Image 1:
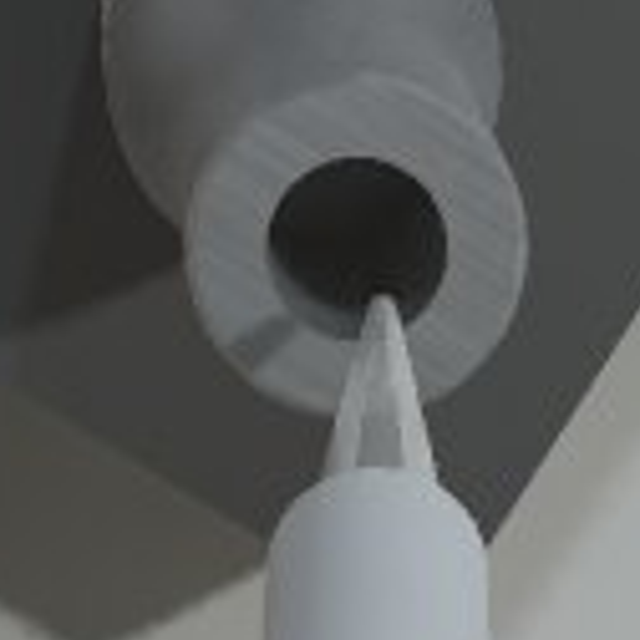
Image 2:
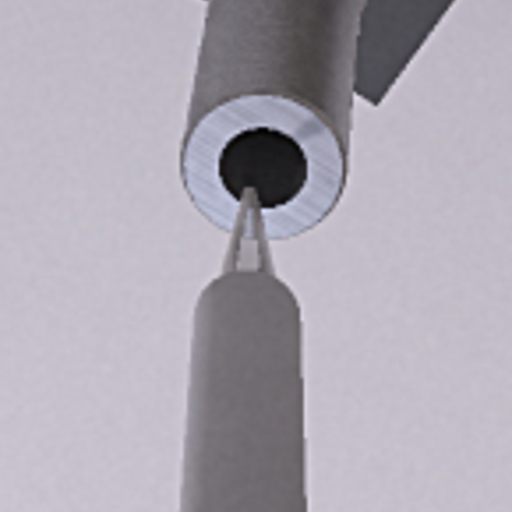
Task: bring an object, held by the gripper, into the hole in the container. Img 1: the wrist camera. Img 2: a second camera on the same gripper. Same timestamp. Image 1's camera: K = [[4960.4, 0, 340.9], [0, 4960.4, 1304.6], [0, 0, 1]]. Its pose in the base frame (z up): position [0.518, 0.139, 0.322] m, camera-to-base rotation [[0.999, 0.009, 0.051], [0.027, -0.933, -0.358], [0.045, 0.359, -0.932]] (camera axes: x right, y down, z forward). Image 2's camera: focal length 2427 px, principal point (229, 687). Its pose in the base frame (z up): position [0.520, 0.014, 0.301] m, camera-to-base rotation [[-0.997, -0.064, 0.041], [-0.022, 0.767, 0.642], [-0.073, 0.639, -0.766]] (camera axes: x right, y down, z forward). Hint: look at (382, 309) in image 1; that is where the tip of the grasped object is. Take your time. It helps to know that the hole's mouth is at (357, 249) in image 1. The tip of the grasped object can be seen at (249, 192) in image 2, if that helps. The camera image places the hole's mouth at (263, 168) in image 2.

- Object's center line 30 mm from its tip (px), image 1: (375, 609)
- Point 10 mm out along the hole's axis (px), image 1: (369, 292)
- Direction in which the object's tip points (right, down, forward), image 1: [0.01, -0.51, 0.86]
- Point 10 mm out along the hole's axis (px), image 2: (255, 229)
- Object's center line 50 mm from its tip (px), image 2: (243, 465)
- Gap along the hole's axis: 6.4 mm
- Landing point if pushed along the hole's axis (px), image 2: (254, 154)
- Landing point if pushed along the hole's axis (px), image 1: (373, 281)
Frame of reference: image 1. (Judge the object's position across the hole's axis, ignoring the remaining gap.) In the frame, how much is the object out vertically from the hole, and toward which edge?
1.2 mm, toward the bottom edge
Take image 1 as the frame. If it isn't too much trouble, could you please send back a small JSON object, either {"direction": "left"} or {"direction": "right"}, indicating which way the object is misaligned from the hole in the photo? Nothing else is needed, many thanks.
{"direction": "right"}
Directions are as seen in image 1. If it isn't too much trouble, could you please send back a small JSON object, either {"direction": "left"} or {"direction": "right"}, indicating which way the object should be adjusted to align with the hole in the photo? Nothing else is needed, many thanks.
{"direction": "left"}
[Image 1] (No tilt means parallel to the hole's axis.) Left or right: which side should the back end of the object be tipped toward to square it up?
Right
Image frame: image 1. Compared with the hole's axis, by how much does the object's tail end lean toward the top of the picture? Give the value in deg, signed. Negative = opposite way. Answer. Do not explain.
-9
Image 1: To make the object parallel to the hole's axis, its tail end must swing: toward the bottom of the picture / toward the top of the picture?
Up
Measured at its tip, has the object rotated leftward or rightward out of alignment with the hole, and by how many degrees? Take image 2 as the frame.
Leftward, 2°
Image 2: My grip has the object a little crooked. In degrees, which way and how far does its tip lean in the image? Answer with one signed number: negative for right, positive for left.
2°
